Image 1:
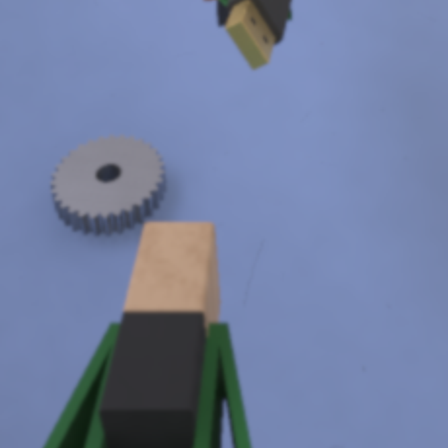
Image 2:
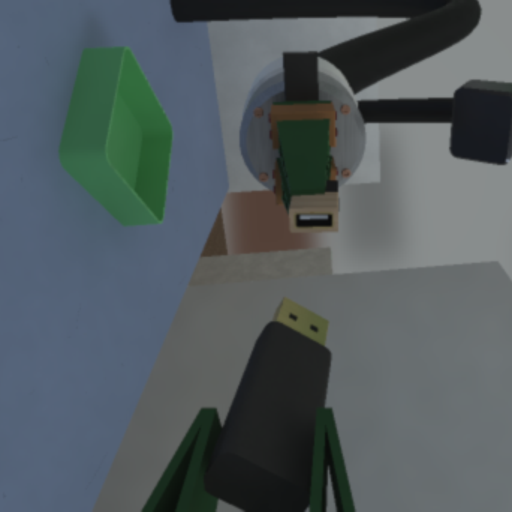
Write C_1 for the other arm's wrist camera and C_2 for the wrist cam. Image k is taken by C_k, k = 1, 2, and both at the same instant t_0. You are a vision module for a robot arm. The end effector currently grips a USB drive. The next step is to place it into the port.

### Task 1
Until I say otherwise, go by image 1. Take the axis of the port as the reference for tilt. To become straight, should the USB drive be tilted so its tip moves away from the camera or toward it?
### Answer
It should be tilted so its tip moves away from the camera.

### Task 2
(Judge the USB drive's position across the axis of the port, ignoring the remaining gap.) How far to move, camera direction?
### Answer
1.3 mm away from the camera.

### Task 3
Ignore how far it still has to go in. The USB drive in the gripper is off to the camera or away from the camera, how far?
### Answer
To the camera, 1.3 mm.

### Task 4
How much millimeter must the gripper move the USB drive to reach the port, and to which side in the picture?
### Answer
5.9 mm to the left

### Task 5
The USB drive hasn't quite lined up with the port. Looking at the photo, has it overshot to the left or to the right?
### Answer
It has overshot to the right.

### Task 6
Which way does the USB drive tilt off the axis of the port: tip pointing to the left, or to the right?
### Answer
left

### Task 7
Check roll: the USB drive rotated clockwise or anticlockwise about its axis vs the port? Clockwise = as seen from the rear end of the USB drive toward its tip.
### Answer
clockwise

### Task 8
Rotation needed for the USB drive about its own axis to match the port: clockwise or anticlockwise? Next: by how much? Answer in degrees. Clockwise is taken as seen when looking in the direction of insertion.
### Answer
anticlockwise, 31°

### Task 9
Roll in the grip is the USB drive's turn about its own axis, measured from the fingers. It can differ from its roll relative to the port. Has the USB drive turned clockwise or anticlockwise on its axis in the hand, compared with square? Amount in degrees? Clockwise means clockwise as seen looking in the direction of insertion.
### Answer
clockwise, 31°
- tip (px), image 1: (247, 46)
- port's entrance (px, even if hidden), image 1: (184, 266)
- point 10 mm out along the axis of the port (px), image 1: (193, 211)
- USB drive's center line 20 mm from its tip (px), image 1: (259, 9)
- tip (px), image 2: (302, 315)
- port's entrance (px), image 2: (314, 220)
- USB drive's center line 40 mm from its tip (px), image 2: (263, 466)
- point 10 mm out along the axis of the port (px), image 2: (312, 235)
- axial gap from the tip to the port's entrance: 57.4 mm
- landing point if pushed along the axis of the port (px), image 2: (314, 204)
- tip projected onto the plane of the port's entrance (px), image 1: (227, 264)

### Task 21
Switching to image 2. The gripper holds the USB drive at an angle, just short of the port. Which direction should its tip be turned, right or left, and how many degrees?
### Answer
Left, 5 degrees
